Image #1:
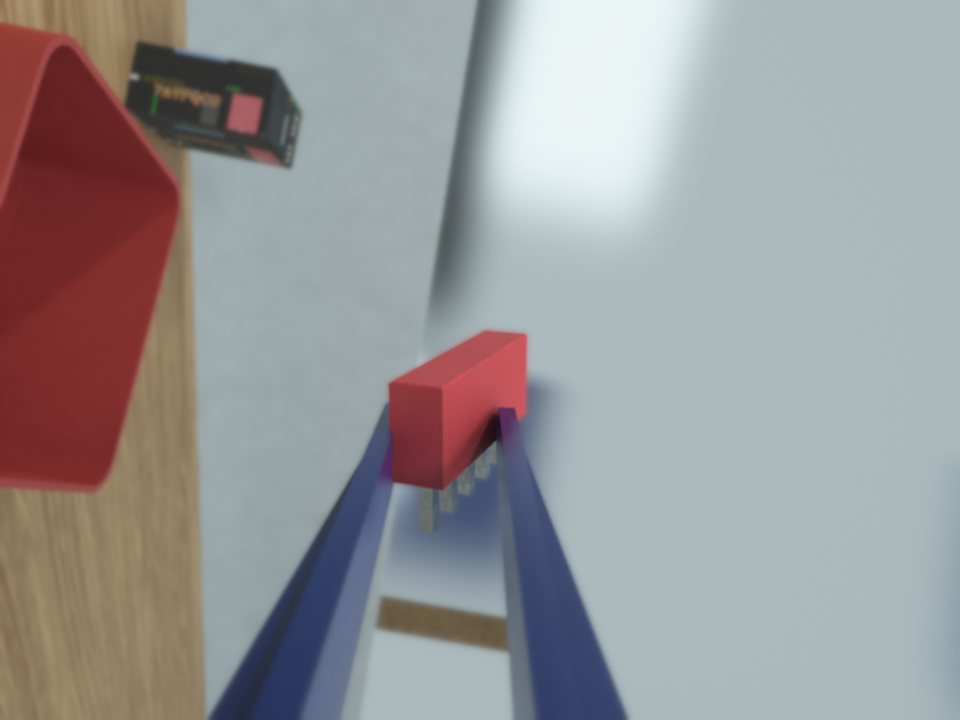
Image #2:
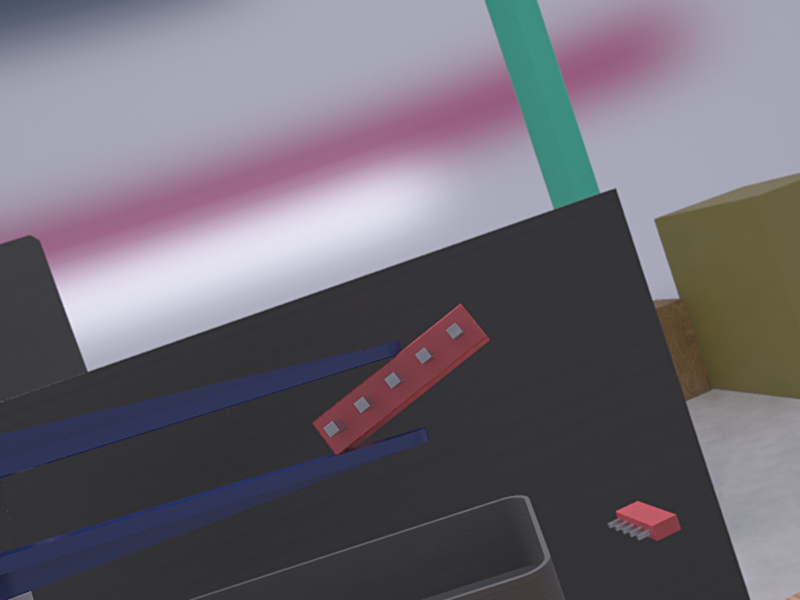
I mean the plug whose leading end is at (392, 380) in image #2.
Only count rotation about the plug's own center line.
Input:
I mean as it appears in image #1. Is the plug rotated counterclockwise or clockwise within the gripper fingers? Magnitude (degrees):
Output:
clockwise, 21°
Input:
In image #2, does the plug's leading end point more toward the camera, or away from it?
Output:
toward
